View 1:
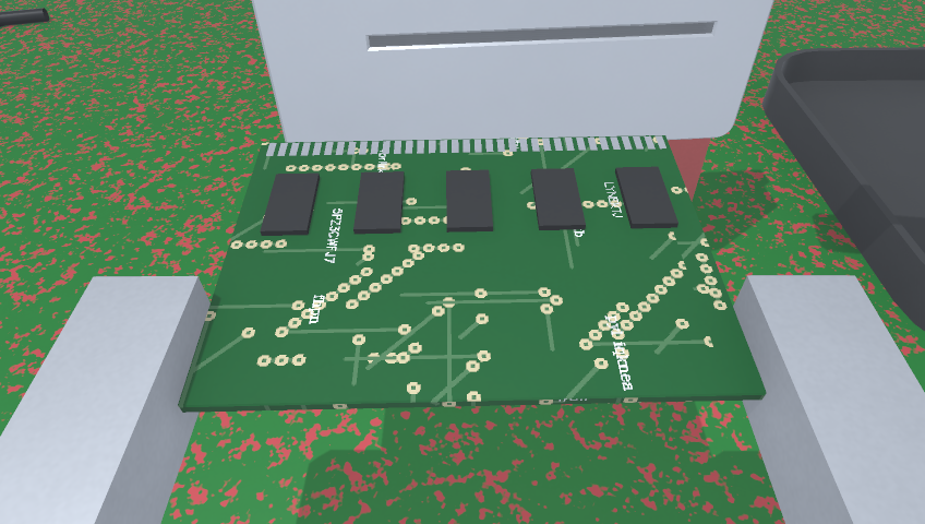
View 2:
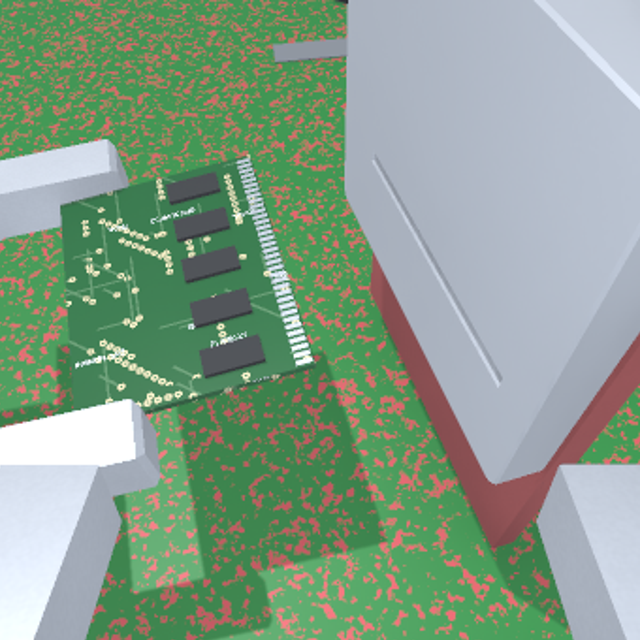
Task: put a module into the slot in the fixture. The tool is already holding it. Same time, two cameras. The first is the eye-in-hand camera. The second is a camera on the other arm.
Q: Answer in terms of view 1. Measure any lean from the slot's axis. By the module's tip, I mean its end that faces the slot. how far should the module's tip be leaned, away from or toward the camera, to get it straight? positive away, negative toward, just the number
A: +4°

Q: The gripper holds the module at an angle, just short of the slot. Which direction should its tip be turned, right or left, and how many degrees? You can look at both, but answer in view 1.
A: Left, 4 degrees

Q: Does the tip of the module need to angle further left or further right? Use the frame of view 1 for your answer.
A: Further left

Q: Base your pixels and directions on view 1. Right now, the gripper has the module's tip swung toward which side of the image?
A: Right

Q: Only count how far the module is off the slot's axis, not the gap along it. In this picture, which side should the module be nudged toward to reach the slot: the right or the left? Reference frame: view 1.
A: It should be nudged toward the right.

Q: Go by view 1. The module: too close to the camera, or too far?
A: Too far

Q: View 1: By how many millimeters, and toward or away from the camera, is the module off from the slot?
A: 1 mm away from the camera.
